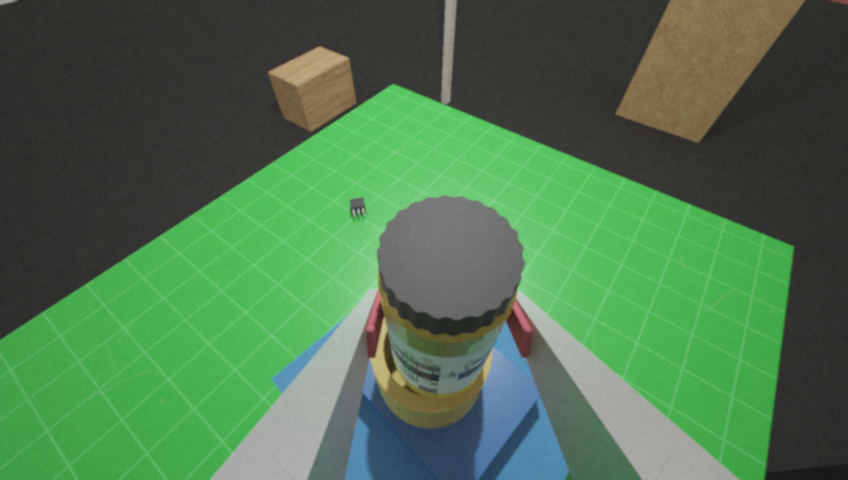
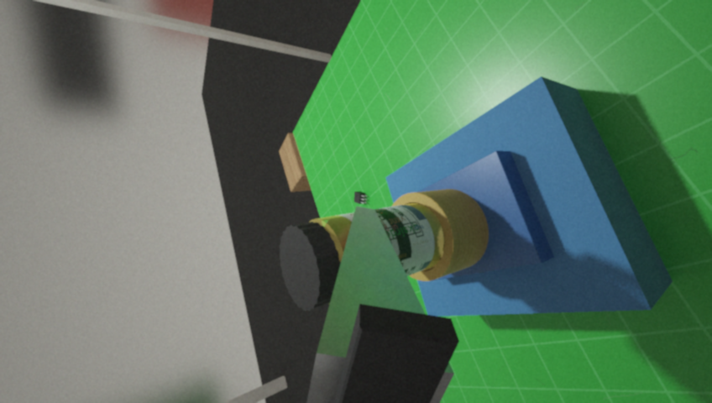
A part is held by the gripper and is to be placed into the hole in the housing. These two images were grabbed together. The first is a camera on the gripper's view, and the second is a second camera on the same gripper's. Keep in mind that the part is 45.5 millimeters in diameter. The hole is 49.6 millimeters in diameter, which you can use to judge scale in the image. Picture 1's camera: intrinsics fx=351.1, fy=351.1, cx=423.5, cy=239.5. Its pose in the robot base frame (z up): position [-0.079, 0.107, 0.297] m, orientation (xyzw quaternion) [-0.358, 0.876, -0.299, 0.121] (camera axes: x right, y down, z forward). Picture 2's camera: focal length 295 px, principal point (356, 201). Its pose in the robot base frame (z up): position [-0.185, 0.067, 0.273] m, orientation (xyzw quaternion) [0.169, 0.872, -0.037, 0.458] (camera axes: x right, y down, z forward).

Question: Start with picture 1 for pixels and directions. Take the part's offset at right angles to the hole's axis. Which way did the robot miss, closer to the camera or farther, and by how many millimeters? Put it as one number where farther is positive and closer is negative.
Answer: -3 mm
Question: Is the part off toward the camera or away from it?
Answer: toward
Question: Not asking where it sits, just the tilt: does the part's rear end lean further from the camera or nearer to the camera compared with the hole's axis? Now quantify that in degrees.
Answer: 2° nearer
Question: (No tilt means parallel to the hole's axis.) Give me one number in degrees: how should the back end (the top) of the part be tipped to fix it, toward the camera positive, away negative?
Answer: -2°
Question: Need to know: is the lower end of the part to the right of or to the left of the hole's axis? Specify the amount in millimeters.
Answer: 4 mm right
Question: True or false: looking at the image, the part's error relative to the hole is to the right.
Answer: True
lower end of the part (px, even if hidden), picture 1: (438, 350)
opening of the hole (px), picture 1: (431, 345)
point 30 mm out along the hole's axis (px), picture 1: (432, 320)
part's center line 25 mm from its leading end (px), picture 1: (440, 333)
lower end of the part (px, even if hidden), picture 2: (418, 235)
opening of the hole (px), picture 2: (415, 236)
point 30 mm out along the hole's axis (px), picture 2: (383, 244)
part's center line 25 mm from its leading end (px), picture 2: (392, 242)
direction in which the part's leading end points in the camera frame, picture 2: [0.79, -0.11, 0.61]
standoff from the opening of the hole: 2 mm
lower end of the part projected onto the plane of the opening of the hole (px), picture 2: (420, 234)
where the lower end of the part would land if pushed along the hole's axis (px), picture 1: (438, 352)
